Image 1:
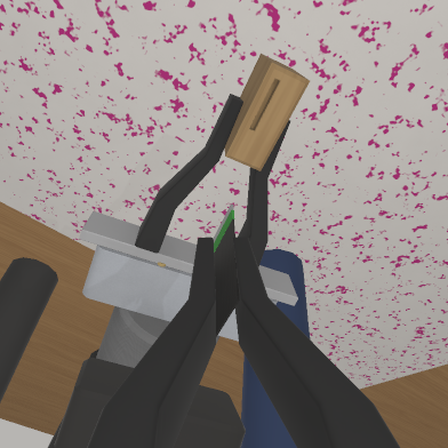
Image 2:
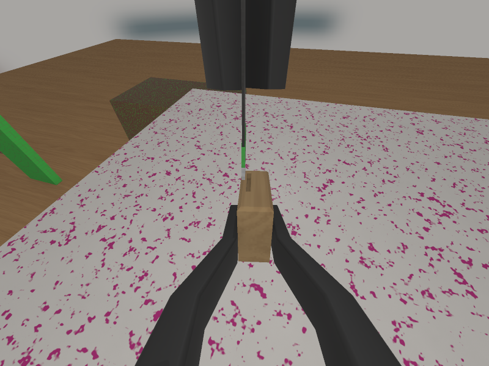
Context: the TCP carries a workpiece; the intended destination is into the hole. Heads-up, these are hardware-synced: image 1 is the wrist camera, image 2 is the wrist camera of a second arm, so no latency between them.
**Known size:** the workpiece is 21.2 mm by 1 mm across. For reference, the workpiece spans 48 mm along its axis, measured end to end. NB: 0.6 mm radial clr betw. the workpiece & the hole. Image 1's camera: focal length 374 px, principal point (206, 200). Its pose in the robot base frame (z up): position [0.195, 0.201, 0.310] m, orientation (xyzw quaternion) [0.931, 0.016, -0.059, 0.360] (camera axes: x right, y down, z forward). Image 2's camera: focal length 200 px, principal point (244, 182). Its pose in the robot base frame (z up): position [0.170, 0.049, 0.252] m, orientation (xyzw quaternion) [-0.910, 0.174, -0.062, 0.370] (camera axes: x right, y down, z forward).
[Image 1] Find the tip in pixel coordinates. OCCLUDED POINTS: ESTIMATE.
(221, 225)
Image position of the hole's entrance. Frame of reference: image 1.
(264, 105)
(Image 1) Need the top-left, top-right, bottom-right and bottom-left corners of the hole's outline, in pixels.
(275, 78), (280, 81), (254, 131), (249, 129)
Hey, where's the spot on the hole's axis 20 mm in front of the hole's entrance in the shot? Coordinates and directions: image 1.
(271, 118)
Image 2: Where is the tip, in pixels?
(244, 162)
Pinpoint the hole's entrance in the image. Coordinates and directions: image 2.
(248, 181)
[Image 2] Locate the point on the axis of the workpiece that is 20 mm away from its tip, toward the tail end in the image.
(243, 97)
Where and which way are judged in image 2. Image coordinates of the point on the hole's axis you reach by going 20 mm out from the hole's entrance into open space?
(249, 148)
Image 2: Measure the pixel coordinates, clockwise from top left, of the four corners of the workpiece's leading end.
(243, 149), (245, 149), (245, 180), (241, 180)
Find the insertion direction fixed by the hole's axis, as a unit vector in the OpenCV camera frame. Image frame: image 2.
[0.00, 0.87, 0.49]
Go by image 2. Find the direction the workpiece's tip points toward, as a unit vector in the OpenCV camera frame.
[0.00, 0.84, 0.54]
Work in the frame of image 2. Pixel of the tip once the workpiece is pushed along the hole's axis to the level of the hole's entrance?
(244, 232)
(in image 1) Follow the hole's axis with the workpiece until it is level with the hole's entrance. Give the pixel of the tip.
(219, 191)
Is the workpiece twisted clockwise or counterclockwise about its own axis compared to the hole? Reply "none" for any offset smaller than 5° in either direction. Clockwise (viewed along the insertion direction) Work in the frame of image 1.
none
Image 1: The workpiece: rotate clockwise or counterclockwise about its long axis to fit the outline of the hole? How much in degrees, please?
2° clockwise
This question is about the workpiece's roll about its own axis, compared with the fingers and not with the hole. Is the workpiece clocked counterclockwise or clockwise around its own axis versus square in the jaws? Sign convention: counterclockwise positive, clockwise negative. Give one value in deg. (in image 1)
-23
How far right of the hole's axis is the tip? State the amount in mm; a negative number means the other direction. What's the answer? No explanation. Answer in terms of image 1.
-27
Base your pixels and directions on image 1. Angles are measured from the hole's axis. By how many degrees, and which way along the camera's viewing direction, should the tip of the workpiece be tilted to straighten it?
3° away from the camera
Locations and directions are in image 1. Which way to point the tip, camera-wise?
Away from the camera.
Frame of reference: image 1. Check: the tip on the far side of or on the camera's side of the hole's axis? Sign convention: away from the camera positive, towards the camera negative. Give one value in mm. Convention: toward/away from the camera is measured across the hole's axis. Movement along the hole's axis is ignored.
33
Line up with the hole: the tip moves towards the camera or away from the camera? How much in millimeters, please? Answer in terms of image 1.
33 mm towards
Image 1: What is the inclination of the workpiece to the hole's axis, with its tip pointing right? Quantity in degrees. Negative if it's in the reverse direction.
2
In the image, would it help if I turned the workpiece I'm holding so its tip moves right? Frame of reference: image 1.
No
